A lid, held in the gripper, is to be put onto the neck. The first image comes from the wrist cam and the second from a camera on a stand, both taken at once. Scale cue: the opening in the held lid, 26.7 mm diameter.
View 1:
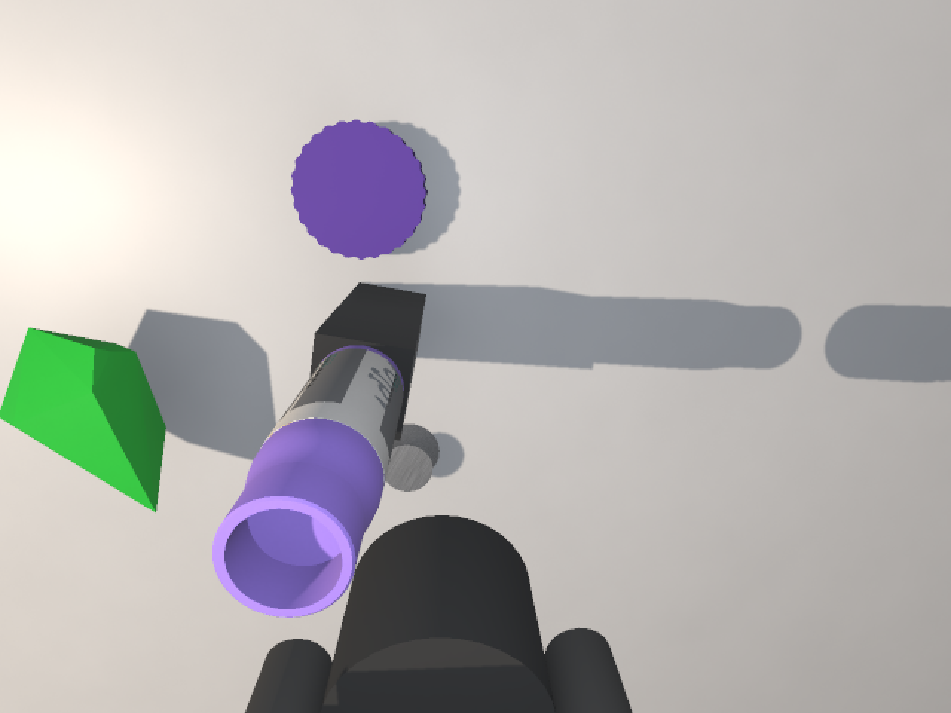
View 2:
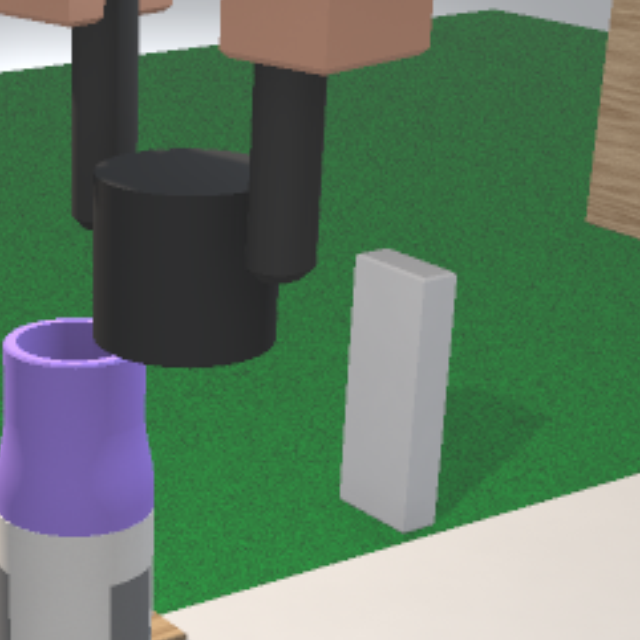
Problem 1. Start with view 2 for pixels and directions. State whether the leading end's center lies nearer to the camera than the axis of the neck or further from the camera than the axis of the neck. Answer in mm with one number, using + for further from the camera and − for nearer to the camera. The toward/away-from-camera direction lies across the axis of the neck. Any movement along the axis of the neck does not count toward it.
-21.1
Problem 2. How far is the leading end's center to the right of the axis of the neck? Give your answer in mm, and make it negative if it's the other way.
+18.3
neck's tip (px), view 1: [283, 560]
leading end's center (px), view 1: [441, 592]
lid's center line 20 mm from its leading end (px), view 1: [439, 688]
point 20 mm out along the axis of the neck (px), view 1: [248, 642]
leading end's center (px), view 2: [183, 337]
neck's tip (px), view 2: [74, 340]
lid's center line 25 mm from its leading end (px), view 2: [188, 186]
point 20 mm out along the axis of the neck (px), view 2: [74, 230]
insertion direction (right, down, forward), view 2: [0.01, 0.91, 0.41]
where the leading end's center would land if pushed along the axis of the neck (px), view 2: [182, 384]
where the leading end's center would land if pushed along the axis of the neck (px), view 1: [441, 563]
